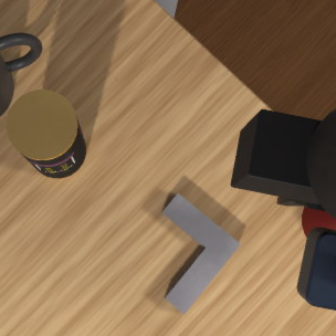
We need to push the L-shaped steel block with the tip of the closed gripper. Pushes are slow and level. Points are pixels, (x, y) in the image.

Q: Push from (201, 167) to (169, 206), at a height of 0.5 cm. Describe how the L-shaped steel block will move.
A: It slides, and turns counterclockwise by about 15° (seen from above).

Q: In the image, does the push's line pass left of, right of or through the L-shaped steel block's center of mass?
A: Left of it
